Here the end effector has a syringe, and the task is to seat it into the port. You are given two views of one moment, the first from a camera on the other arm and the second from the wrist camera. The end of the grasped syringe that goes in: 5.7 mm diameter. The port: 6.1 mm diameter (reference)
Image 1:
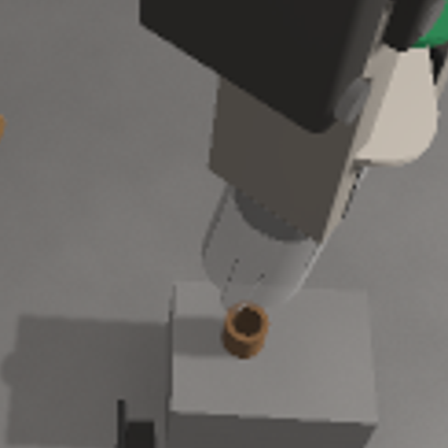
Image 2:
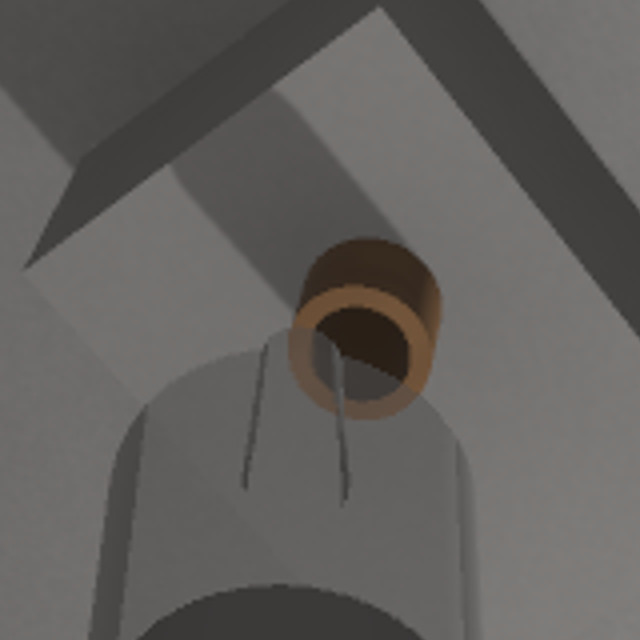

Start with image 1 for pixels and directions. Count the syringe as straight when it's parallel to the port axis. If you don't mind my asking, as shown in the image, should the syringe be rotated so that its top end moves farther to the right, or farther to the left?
Its top end should move 6° farther to the left.
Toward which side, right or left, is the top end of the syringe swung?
right
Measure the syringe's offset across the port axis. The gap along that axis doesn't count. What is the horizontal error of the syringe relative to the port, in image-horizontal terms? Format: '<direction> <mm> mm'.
left 3.6 mm
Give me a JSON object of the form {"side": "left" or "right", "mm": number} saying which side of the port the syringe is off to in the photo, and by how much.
{"side": "left", "mm": 3.6}
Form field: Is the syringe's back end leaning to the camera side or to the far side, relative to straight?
The back end leans 3° to the far side.
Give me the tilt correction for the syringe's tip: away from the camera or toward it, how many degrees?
Away from the camera, 3°
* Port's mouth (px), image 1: (247, 321)
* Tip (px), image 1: (232, 302)
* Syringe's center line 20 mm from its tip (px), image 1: (258, 249)
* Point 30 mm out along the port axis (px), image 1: (267, 245)
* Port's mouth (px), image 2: (359, 354)
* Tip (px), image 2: (300, 362)
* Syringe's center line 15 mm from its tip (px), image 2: (295, 498)
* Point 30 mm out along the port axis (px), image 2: (300, 590)
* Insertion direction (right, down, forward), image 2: [-0.02, -0.57, 0.82]
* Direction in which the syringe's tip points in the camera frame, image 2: [-0.11, -0.63, 0.77]
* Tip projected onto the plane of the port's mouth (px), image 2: (317, 307)
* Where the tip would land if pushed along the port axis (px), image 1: (228, 321)
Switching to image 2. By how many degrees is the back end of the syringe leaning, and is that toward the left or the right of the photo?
6°, toward the right.
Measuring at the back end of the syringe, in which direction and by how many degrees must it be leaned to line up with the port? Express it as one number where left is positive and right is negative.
+6°
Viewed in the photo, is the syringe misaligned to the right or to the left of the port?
Left
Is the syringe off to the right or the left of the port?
It's off to the left.
